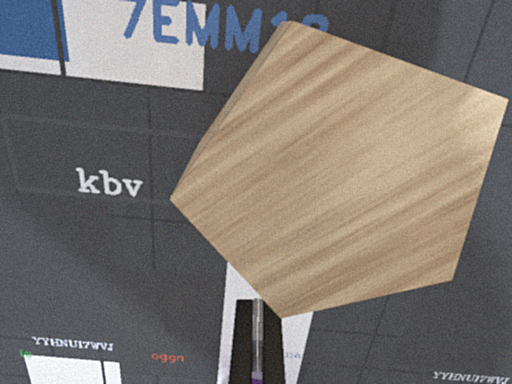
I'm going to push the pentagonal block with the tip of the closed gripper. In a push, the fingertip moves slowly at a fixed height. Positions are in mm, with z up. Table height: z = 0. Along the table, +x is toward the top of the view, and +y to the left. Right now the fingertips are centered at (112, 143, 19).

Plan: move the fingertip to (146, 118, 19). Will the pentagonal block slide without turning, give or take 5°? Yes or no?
No

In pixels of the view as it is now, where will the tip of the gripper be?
(343, 229)
